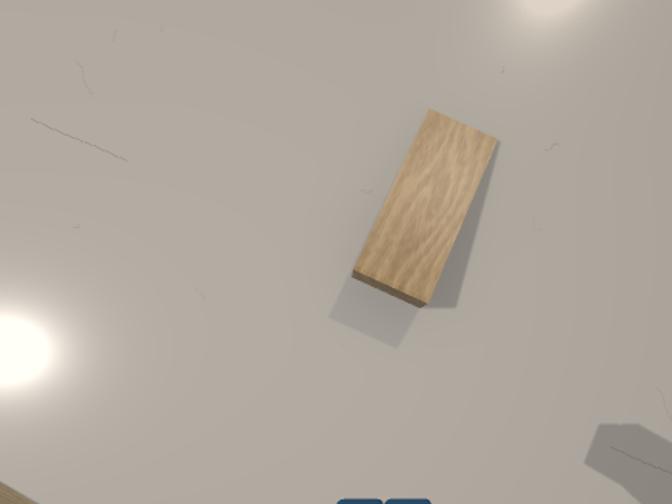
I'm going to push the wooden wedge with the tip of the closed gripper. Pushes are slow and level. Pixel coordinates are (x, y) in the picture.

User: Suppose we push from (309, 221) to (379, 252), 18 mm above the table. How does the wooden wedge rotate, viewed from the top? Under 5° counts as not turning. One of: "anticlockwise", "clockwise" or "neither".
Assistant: anticlockwise
